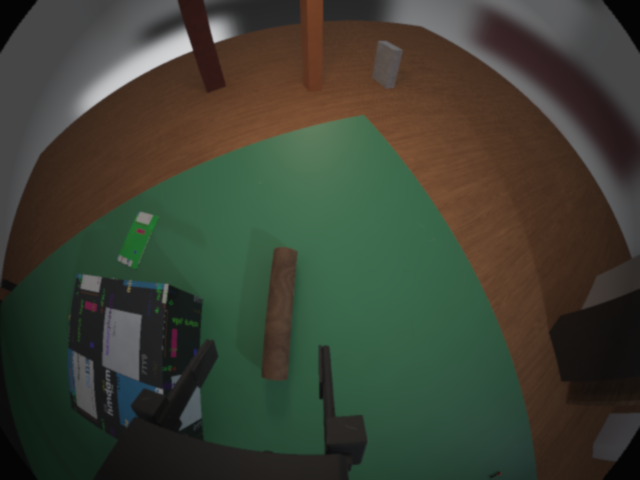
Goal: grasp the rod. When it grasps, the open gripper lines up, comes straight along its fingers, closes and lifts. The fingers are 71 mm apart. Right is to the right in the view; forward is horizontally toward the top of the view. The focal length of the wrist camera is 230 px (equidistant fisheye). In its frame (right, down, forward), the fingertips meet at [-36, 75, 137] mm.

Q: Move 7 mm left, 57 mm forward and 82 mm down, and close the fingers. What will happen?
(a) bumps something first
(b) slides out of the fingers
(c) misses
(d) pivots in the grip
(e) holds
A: e

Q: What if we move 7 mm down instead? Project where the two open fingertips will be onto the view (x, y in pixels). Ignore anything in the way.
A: [220, 347] and [318, 352]

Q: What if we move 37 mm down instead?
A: [234, 346] and [318, 350]
